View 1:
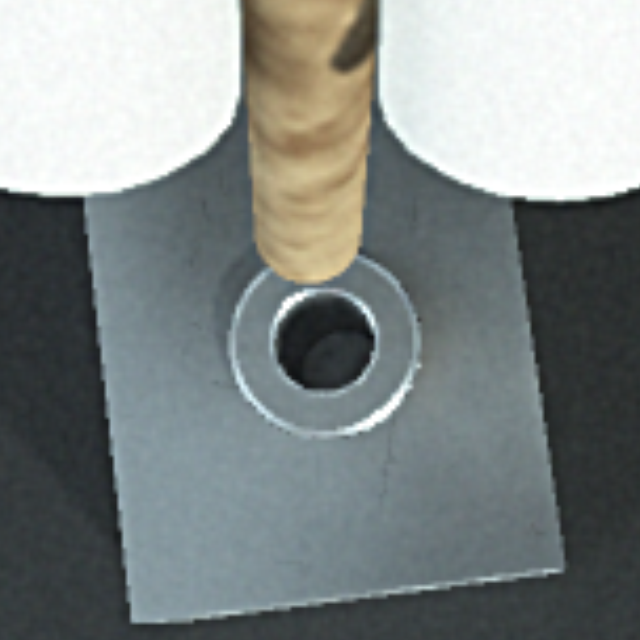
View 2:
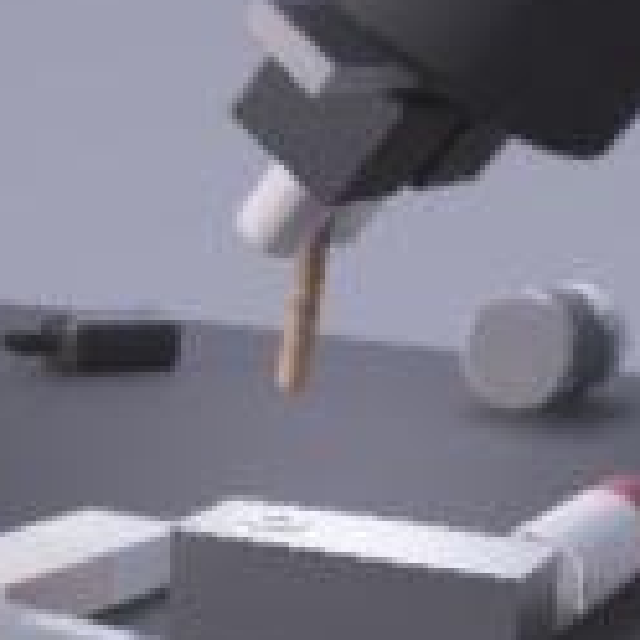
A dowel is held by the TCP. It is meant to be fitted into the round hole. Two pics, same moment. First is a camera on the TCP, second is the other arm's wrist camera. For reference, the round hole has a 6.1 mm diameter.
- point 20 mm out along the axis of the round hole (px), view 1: (296, 298)
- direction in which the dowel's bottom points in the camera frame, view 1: [0.00, 0.33, 0.94]
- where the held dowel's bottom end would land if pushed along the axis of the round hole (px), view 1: (339, 300)

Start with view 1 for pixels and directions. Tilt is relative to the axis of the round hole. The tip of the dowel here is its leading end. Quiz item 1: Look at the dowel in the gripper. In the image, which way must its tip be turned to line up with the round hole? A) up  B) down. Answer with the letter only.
A

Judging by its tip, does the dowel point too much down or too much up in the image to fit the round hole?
down
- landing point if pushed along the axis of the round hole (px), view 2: (285, 520)

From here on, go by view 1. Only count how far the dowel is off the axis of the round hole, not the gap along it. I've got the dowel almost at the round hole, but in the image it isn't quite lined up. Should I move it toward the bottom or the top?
bottom

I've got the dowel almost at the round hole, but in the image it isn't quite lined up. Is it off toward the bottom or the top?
top
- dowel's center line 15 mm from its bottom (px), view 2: (304, 308)
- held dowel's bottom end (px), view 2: (292, 388)
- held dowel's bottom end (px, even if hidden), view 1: (307, 237)

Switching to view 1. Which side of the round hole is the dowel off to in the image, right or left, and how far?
Right, 1.0 mm

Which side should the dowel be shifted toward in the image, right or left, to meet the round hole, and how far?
Left, 1.0 mm

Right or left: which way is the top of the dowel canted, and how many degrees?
Right, 5 degrees
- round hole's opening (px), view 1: (324, 341)
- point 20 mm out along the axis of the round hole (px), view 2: (281, 410)
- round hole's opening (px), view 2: (276, 518)

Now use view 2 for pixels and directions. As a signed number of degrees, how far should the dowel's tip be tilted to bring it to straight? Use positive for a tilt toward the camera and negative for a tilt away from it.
+9°

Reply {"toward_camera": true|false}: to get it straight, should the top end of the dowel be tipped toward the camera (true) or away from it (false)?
{"toward_camera": false}
